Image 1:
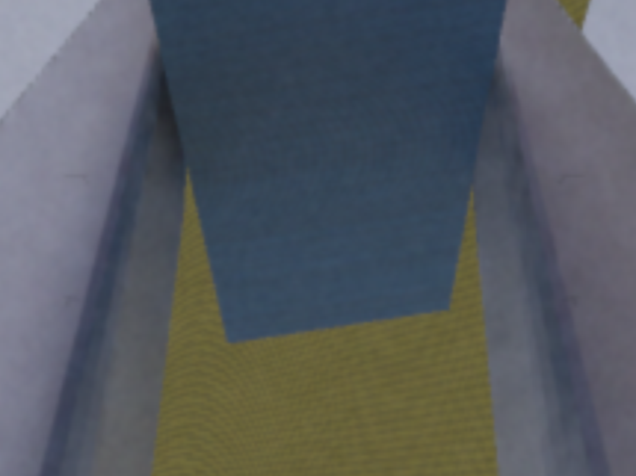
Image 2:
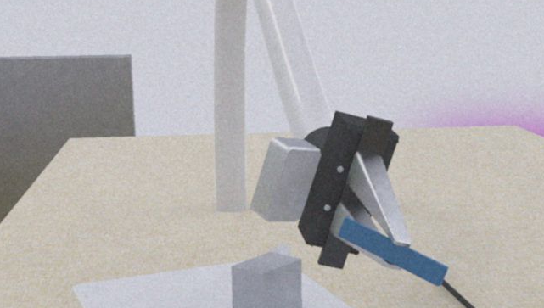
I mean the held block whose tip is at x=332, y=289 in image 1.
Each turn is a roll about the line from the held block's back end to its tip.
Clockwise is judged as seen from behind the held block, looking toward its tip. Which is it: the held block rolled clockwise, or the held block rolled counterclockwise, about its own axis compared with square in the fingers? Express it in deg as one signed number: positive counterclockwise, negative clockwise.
8.9

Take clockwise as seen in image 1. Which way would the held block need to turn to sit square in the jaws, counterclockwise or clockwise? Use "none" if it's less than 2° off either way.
Clockwise

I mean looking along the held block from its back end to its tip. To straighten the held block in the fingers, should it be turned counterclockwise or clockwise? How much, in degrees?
8.9° clockwise

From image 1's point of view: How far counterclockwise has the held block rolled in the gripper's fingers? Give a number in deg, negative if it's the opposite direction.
8.9
